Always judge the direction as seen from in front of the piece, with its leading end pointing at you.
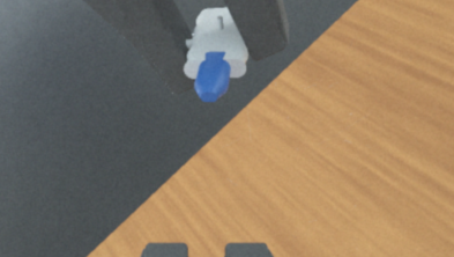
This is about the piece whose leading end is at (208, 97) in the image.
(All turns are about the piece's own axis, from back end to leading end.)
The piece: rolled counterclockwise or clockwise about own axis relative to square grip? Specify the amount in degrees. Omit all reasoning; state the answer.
clockwise, 22.0 deg
